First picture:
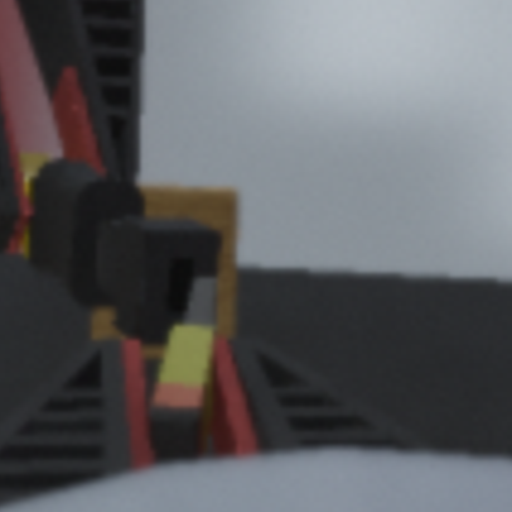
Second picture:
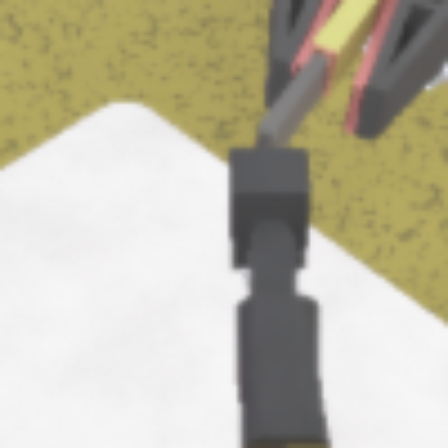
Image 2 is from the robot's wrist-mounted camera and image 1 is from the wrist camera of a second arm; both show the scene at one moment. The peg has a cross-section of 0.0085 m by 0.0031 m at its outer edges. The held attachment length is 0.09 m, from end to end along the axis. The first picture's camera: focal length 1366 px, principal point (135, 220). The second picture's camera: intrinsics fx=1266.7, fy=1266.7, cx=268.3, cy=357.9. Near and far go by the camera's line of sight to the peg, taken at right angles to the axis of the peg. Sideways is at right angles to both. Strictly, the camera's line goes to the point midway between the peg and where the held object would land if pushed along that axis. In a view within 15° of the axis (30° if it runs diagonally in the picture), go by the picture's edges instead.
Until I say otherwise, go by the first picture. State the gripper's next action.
Swing the held attachment's back end 26° right and 9° to the near side, pivoting on its leading end. Turn it 6° clockwise, as seen from its back end. Shift the held attachment 4.3 mm right and 1.0 mm to the near side. Then slide it straight on.

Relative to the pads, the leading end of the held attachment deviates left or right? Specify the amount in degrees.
0°

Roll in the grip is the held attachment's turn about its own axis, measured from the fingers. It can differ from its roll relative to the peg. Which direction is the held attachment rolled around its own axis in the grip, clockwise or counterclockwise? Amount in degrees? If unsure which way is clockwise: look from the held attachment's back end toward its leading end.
0°

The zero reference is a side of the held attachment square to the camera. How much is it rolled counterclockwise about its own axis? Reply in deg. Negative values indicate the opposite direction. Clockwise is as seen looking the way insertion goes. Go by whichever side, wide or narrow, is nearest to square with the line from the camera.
-29
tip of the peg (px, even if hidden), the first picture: (206, 304)
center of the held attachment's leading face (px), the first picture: (179, 289)
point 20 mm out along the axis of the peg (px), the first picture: (214, 266)
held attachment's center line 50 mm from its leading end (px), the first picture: (73, 224)
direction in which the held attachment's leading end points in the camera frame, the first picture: [0.36, 0.19, -0.92]
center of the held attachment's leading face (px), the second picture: (267, 186)
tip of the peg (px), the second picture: (261, 150)
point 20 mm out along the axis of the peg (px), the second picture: (208, 222)
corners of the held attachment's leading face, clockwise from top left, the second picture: (228, 146), (307, 145), (302, 223), (229, 224)
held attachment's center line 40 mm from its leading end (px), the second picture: (278, 386)
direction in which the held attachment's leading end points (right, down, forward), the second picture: [-0.04, -0.80, 0.60]
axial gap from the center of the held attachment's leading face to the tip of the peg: 7.3 mm
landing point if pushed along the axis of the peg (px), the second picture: (285, 160)
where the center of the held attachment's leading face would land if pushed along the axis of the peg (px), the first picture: (175, 304)
